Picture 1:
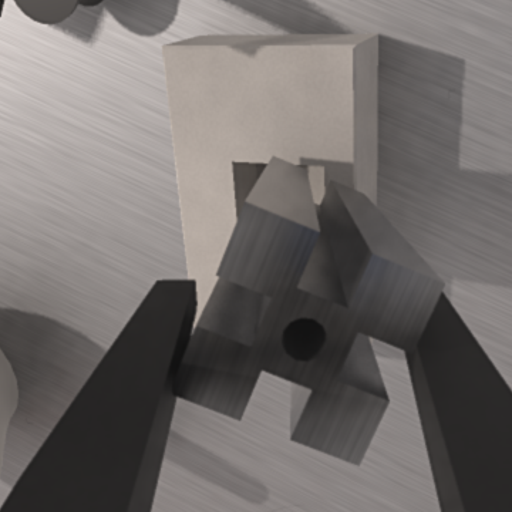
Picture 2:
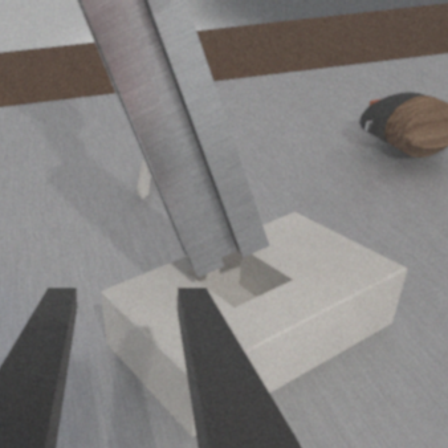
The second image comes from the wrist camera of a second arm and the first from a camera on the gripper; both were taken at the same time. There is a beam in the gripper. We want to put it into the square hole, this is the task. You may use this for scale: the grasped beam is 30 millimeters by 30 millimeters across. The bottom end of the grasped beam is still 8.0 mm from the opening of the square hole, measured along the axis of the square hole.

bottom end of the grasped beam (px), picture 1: x=299, y=220
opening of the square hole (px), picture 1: x=279, y=210
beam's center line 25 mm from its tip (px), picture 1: x=300, y=232
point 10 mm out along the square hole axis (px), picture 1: x=268, y=220
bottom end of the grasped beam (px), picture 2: x=223, y=249
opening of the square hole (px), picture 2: x=238, y=275
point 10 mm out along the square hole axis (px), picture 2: x=239, y=254
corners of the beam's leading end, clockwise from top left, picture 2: x=183, y=252, x=246, y=224, x=269, y=245, x=198, y=277
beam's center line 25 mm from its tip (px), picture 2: x=202, y=194
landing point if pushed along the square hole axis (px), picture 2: x=222, y=265
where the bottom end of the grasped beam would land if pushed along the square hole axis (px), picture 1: x=307, y=211
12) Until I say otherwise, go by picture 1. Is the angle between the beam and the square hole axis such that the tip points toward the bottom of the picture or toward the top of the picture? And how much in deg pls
13° down
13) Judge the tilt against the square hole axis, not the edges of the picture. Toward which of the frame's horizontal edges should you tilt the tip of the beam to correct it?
Toward the top edge
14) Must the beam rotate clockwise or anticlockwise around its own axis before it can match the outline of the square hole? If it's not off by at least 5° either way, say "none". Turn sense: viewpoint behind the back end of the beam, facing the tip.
anticlockwise
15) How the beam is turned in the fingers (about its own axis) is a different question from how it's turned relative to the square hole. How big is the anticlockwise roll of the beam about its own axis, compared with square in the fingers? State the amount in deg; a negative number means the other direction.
-22
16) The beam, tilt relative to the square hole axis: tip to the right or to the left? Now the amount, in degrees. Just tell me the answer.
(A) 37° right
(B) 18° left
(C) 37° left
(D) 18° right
B
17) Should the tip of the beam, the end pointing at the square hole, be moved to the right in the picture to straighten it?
Yes
